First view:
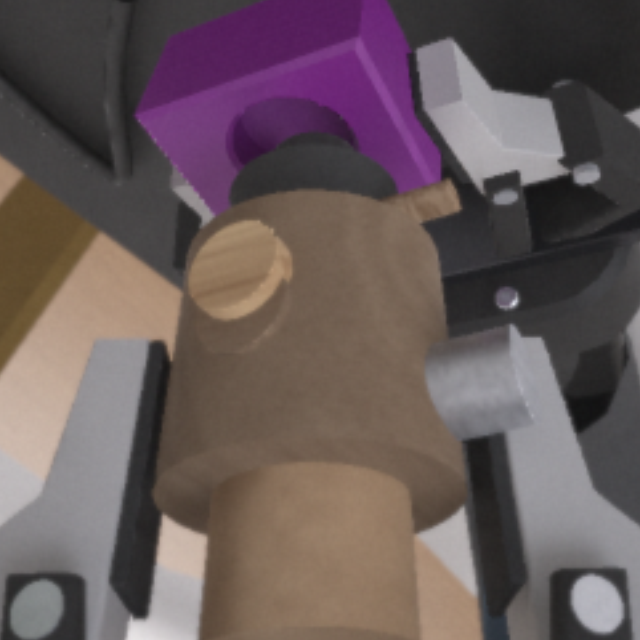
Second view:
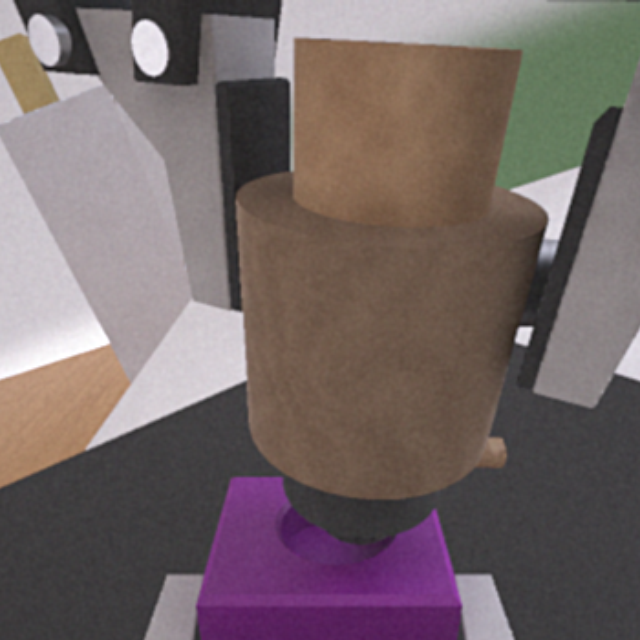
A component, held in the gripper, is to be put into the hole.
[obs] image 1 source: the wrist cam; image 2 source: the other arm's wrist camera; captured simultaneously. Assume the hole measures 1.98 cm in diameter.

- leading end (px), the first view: [314, 161]
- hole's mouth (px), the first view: [292, 150]
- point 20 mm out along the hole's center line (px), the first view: [274, 245]
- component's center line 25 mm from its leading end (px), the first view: [313, 300]
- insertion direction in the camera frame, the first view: [0.08, -0.64, 0.76]
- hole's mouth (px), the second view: [336, 521]
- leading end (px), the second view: [357, 515]
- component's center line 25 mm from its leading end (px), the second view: [370, 390]
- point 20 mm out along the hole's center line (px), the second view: [337, 420]
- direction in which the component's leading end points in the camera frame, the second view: [-0.04, 0.80, 0.60]
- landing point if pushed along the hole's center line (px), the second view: [356, 526]
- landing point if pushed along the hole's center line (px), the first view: [316, 150]
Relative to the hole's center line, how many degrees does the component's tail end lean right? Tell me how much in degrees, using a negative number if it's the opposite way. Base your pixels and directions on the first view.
6
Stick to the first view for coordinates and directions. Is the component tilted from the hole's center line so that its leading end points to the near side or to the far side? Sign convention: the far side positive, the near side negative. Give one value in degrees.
-5
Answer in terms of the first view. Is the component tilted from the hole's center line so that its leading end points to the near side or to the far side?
near side
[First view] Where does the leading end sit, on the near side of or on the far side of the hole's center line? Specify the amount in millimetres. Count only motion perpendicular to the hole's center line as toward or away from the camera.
near side, 1 mm
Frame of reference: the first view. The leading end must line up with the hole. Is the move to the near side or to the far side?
far side
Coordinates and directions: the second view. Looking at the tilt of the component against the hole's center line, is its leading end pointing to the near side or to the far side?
far side
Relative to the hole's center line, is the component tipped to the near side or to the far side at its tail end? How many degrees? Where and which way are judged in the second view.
near side, 7°
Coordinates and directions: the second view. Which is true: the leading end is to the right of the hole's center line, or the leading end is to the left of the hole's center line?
right
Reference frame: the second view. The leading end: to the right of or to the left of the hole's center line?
right
